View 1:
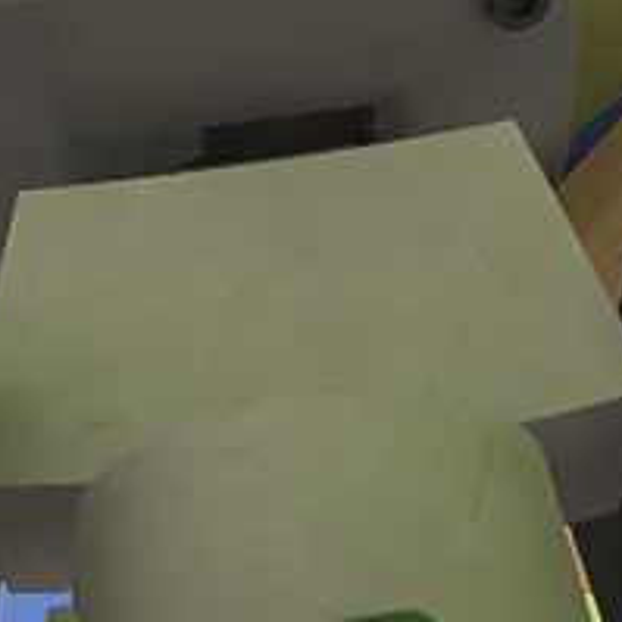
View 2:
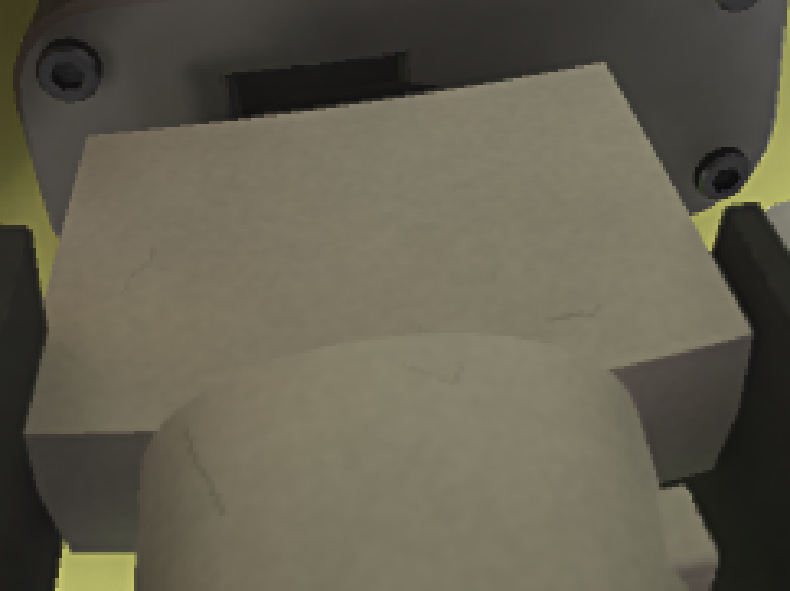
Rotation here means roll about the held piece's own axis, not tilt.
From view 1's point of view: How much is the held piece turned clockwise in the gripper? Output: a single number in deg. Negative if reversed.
-9
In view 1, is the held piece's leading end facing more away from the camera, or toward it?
Away
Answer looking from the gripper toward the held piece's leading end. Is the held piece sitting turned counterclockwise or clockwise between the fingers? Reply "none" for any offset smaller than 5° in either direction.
Counterclockwise
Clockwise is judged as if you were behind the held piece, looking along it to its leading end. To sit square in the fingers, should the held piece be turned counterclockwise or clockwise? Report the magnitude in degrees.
Clockwise, 9°
